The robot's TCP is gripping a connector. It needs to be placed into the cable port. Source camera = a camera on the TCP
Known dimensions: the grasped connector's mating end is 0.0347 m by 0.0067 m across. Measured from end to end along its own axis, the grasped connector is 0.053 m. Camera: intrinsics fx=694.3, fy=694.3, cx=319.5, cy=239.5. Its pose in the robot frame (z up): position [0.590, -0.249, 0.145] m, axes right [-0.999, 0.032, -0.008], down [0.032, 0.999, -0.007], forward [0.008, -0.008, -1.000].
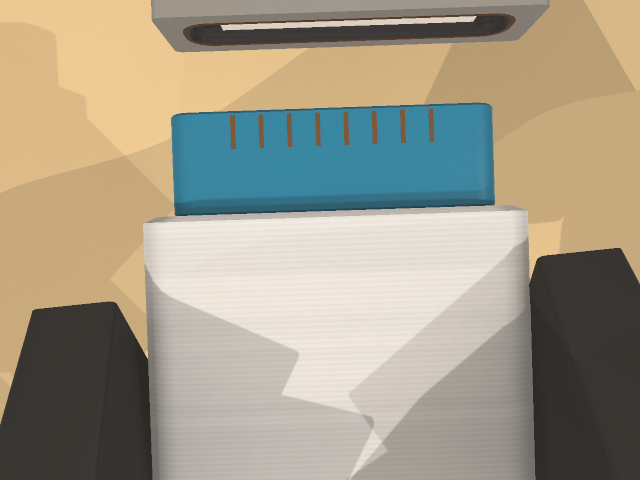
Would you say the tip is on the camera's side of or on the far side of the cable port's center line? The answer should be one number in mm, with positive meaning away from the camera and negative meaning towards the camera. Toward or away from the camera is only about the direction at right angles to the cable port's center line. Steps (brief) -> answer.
Tip at (331, 112), cable port at (348, 30)
Gap along the axis ≈ 8.9 mm
Pushed straight in, it lands at (328, 31)
Its miss has a component of 0.0 px away from the camera
Scale that way ≈ 2.8 px/mm
Offset = 0.0 / 2.8 = 0.0 mm
Answer: 0.0
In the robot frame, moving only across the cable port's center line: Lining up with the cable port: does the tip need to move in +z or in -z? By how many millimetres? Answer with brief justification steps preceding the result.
Move right ≈ 2.2 mm, along [-1.00, 0.00, 0.03]
Move away from the camera ≈ 0.0 mm, along [-0.03, 0.00, -1.00]
z: 2.2 × 0.03 + 0.0 × -1.0 = 0.1 mm
Answer: +z, 0.1 mm
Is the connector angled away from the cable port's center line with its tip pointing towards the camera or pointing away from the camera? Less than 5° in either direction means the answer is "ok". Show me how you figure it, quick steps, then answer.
Tip at (331, 112)
30 mm back along its center line: (340, 384)
If it were straight, that would be at (339, 386)
The difference has a component of 1.5 px away from the camera
At about 1.84 px/mm, that's 1.5 / 1.84 = 0.8 mm
Its rear end leans asin(0.8 / 30) = 2° that way, so its tip points towards the camera
Answer: ok
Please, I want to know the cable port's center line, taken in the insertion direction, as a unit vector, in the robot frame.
[0.00, -1.00, 0.00]
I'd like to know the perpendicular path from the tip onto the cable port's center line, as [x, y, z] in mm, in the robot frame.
[-2.2, 0.0, 0.1]
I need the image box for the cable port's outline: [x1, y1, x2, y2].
[188, 15, 509, 43]
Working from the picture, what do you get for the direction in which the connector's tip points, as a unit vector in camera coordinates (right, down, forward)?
[-0.03, -1.00, -0.02]
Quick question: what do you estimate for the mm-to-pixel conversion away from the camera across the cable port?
2.8
